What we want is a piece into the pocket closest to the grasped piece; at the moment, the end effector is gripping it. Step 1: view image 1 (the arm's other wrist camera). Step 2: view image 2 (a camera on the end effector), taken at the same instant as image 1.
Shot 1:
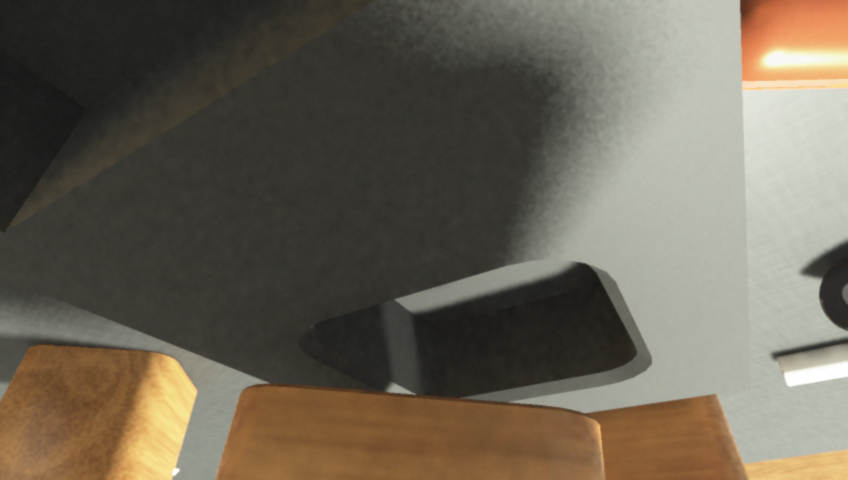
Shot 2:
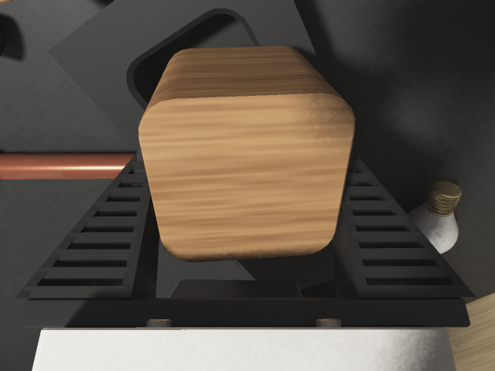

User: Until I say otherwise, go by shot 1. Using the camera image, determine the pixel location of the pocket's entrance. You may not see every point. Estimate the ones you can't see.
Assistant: (482, 358)

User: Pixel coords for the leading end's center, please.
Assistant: (419, 429)

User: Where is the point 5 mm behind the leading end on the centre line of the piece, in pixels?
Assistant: (416, 464)

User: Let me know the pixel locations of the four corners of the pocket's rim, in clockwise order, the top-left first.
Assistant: (286, 338), (582, 253), (648, 374), (432, 412)

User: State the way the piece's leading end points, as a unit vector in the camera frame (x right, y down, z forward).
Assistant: [0.09, -0.85, 0.53]

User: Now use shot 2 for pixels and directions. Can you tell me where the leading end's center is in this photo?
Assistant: (238, 115)

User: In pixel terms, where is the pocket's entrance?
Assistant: (210, 98)

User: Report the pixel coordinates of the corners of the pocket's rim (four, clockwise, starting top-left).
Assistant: (121, 75), (231, 3), (292, 120), (195, 167)

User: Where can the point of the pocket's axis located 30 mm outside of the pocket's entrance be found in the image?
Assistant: (201, 138)

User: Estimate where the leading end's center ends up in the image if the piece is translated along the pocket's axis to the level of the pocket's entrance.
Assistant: (239, 101)

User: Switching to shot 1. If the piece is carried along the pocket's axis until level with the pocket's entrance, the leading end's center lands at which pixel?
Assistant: (420, 356)

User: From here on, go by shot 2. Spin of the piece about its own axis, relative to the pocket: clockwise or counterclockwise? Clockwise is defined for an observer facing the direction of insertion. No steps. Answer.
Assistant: Clockwise

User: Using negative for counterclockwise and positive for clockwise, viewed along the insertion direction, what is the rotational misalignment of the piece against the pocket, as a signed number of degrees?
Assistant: +29°

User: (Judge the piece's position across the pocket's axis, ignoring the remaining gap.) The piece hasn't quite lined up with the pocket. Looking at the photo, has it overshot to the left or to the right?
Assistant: It has overshot to the right.

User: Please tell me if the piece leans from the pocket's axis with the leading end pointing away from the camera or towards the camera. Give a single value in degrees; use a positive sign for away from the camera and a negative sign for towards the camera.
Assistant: 5

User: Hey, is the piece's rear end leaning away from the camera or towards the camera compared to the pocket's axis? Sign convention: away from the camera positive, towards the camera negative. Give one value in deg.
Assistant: -5

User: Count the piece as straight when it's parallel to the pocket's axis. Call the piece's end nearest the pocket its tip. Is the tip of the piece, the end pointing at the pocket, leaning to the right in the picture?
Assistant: No

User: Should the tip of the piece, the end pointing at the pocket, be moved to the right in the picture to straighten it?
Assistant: Yes
